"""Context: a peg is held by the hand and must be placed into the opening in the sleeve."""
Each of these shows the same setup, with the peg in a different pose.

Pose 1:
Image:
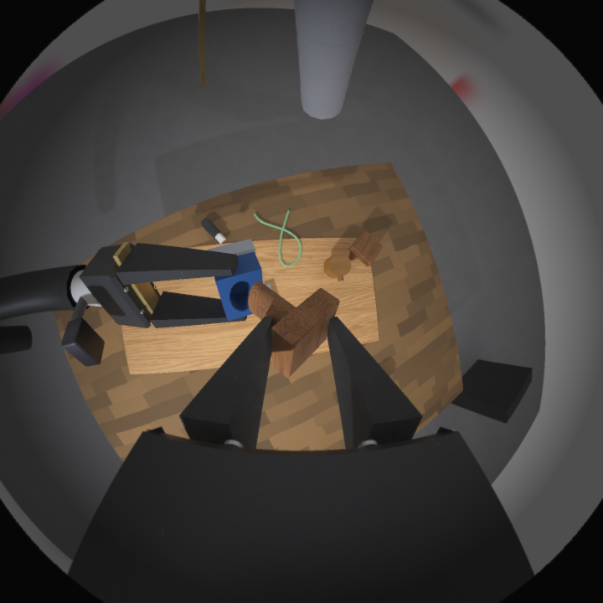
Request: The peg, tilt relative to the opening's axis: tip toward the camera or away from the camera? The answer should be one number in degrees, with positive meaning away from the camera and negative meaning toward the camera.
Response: -3
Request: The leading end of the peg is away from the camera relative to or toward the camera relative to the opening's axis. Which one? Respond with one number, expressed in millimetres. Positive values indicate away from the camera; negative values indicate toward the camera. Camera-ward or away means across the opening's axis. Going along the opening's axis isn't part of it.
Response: -9.7
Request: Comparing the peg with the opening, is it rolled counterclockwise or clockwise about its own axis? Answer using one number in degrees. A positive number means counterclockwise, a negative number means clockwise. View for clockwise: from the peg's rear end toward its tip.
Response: -4
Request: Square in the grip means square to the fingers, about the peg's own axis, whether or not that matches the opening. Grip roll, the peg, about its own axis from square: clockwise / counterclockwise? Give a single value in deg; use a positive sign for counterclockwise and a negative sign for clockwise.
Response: -10
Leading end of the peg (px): (256, 298)
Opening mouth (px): (242, 297)
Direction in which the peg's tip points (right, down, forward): [-0.76, -0.54, 0.36]

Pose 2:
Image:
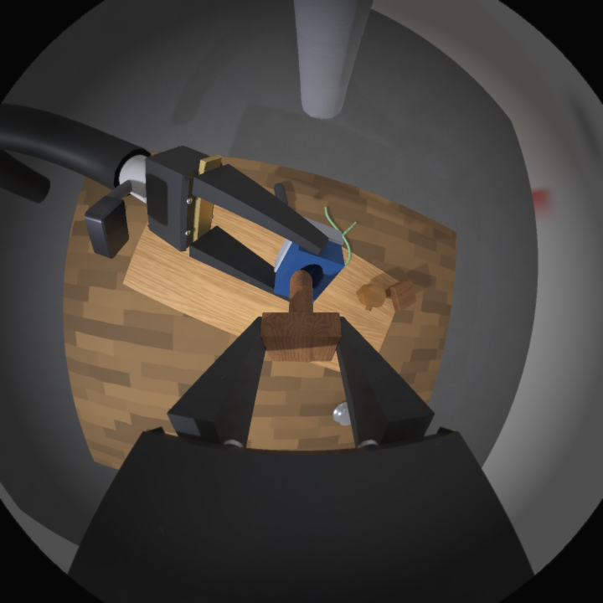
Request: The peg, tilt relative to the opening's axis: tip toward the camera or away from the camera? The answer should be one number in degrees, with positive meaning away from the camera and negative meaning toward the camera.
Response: -2
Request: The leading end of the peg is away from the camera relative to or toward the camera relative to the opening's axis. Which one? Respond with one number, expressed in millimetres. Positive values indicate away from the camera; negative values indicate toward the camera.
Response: 3.3
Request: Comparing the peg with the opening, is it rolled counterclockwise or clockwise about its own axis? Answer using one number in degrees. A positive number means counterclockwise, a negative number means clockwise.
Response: 24
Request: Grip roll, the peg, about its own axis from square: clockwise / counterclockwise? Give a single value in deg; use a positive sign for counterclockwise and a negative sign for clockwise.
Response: 0
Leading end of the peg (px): (301, 283)
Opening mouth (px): (307, 280)
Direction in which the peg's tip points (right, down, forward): [0.00, -0.85, 0.53]

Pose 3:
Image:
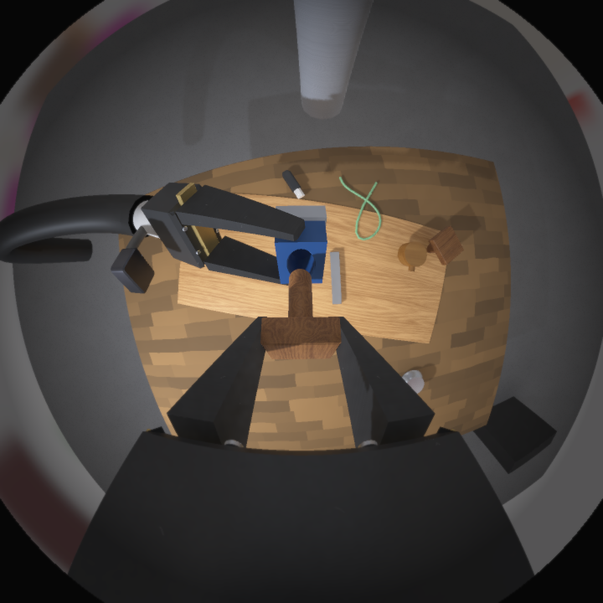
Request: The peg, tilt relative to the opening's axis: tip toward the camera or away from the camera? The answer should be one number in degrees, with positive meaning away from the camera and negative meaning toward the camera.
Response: -3
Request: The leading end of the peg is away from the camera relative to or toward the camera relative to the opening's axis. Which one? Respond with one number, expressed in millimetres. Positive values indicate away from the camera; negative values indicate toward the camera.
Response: 4.1
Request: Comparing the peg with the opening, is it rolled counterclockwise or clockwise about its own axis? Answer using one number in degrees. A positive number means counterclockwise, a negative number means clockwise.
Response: -1
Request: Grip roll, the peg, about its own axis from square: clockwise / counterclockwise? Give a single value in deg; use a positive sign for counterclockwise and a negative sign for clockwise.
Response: 0
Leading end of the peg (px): (300, 280)
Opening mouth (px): (301, 265)
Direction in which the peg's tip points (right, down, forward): [-0.01, -0.91, 0.42]

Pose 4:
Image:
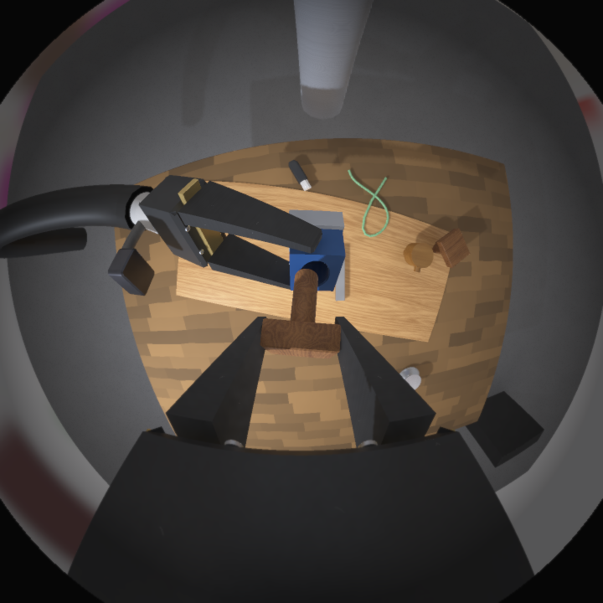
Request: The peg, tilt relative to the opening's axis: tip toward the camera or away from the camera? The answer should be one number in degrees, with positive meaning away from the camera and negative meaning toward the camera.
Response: -5
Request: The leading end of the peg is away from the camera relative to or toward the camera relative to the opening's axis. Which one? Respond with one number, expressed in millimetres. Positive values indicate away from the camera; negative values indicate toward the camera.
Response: 2.4
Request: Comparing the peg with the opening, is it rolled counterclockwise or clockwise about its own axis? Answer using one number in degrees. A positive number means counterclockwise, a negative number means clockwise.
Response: 1
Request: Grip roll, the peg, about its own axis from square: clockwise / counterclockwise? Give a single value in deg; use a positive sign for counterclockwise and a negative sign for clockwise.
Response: 0
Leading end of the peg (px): (306, 278)
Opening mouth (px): (314, 275)
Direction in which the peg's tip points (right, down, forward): [0.09, -0.94, 0.32]
